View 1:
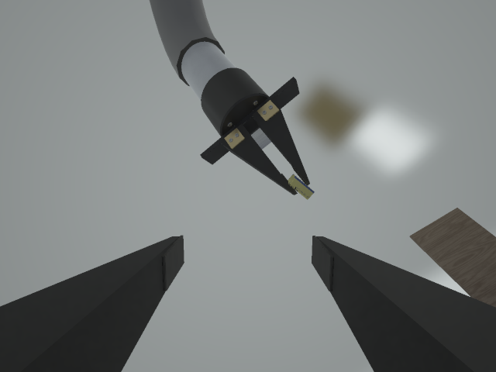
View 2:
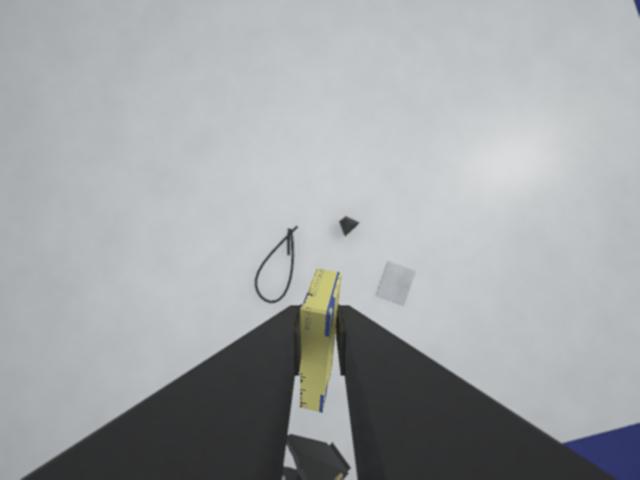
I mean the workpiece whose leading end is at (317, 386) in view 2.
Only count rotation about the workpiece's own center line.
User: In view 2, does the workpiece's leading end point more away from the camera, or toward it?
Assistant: away
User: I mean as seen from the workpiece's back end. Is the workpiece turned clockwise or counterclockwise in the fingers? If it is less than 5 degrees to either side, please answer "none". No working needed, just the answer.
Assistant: clockwise
